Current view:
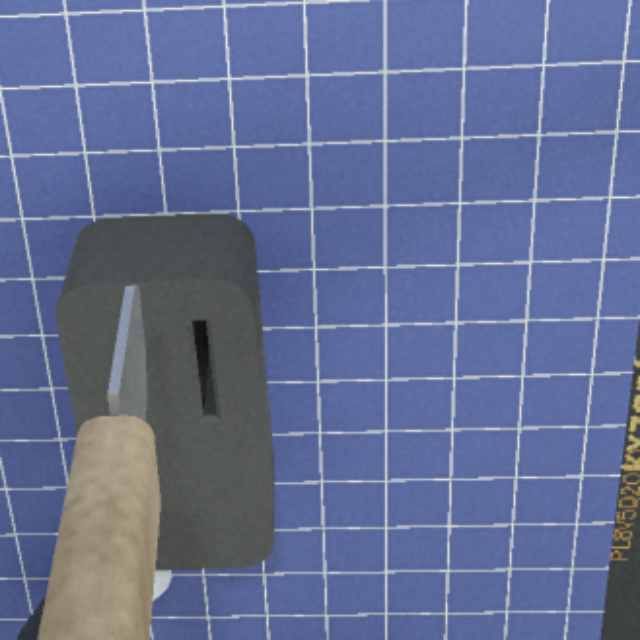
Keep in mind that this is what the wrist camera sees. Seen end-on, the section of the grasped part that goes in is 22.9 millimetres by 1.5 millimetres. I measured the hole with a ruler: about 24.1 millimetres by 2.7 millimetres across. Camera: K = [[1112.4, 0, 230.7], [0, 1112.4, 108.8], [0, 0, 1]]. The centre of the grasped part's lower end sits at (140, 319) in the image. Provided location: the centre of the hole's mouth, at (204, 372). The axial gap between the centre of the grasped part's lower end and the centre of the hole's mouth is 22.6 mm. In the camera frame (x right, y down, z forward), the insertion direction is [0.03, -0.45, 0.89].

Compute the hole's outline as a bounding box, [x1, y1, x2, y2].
[191, 323, 216, 419]

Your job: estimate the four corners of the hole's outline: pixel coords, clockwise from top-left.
(191, 323), (205, 323), (216, 418), (203, 419)

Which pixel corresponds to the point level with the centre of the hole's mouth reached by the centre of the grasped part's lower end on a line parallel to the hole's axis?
(153, 244)

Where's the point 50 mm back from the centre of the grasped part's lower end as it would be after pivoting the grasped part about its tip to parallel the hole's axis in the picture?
(99, 556)

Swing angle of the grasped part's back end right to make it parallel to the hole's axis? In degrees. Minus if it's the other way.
-1

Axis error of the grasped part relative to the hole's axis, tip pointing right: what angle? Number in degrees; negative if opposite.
-1

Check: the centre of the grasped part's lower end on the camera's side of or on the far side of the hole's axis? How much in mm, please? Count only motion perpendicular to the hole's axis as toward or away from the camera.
camera's side, 28.6 mm

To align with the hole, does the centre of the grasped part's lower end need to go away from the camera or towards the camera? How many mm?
away, 28.6 mm

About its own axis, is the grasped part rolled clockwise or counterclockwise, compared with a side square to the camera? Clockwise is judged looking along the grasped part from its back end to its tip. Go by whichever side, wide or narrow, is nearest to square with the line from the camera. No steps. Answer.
counterclockwise

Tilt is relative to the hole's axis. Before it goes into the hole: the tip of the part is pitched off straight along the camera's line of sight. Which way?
Away from the lens
